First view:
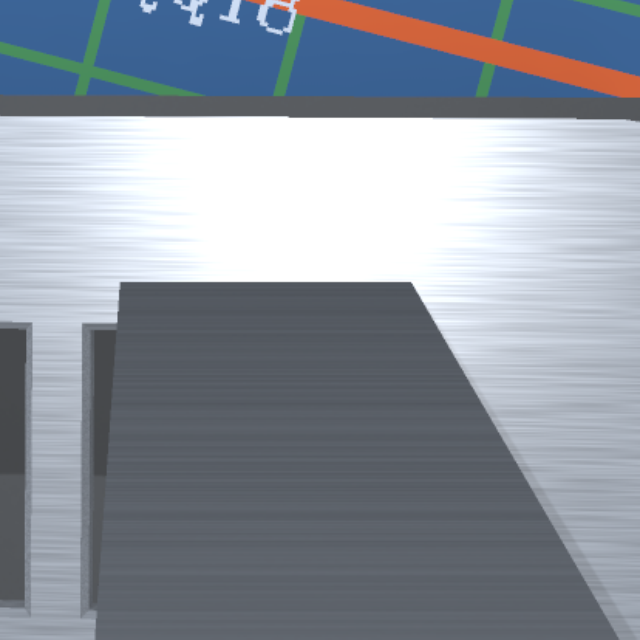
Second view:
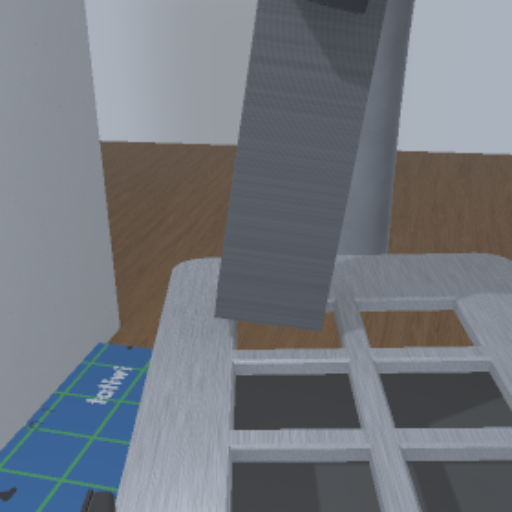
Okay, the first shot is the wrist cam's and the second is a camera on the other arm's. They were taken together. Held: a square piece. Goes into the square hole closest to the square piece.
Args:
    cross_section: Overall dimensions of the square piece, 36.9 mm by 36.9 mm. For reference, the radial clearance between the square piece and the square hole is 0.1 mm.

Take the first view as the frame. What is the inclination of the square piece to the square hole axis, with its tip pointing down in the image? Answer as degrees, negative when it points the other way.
-9.6

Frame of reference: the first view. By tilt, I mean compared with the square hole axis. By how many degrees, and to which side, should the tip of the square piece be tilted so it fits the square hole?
4.9° to the right

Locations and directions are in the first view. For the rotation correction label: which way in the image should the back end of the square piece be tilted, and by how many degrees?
Left, 4.9°

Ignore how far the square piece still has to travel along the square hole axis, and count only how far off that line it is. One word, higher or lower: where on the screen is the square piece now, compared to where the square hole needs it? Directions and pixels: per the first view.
higher

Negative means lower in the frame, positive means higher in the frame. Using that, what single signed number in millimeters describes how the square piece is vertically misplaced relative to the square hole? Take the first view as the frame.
+7.6 mm

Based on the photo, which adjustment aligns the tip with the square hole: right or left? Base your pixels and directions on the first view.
left

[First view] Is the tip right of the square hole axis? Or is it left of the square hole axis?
right

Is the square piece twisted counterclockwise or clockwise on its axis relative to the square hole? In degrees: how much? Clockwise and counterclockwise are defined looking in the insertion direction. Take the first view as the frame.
0.0 degrees
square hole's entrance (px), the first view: (229, 474)
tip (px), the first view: (264, 422)
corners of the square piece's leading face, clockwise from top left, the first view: (119, 281), (411, 281), (404, 558), (120, 558)
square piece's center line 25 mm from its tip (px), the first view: (276, 487)
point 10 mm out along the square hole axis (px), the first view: (225, 487)
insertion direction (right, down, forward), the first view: [0.09, -0.02, 1.00]
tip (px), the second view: (266, 305)
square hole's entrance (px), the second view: (287, 322)
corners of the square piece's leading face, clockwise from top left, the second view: (217, 282), (311, 294), (321, 331), (214, 317)
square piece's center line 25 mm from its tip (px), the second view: (277, 240)
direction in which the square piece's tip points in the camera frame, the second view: [-0.13, 0.93, 0.35]
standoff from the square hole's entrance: 4.8 mm
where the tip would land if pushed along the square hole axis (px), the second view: (266, 317)
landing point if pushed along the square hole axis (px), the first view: (265, 417)
